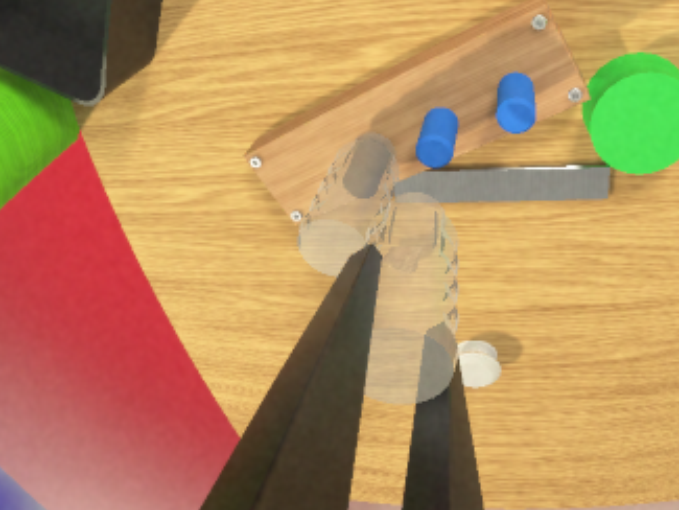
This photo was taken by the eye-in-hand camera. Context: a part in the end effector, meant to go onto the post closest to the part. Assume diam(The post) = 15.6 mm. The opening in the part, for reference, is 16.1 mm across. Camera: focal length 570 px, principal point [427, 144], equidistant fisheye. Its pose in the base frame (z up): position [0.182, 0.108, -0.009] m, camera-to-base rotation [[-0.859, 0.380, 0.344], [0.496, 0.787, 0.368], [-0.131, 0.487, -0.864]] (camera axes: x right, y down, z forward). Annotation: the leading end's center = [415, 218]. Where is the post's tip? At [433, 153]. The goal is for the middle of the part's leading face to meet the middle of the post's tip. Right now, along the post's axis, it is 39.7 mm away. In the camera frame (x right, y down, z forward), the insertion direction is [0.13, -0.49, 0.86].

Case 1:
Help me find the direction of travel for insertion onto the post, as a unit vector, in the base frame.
[0.00, 0.00, -1.00]
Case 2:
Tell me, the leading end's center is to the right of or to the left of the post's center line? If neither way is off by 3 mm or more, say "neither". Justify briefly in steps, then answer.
Leading end at [415, 218], post at [433, 153]
Gap along the axis ≈ 39.7 mm
Pushed straight on, it lands at [429, 160]
Its miss has a component of 2.5 px to the left
Scale that way ≈ 2.48 px/mm
Offset = 2.5 / 2.48 = 1.0 mm
Answer: neither
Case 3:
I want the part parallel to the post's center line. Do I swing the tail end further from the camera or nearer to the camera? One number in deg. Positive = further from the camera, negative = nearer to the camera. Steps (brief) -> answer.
If it were straight, the part would be seen about 38° from end-on
It's seen about 31° from end-on
Its tail end leans 38 - 31 = 7° nearer to the camera, so its leading end points further from the camera
Answer: +7
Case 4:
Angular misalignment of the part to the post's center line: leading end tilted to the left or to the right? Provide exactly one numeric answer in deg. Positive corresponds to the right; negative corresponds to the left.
-4
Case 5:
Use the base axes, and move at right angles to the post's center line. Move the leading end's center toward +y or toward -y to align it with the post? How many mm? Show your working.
Move to the right ≈ 1.0 mm, along [-0.75, 0.66, 0.00]
Move further from the camera ≈ -3.5 mm, along [0.66, 0.75, 0.00]
y: 1.0 × 0.66 + -3.5 × 0.75 = -2.0 mm
Answer: 2.0 mm -y
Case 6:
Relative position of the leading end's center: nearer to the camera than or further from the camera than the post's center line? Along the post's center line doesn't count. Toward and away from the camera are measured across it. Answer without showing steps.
Further
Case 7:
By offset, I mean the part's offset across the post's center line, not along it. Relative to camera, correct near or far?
Near
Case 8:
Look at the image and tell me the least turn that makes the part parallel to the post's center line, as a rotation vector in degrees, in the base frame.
[-2, 7, 0]
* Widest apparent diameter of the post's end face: 31 px
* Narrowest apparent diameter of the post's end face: 26 px
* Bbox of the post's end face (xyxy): [418, 140, 448, 166]
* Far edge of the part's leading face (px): [409, 243]
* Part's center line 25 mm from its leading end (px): [409, 260]
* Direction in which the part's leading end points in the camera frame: [0.05, -0.40, 0.91]
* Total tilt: 7°
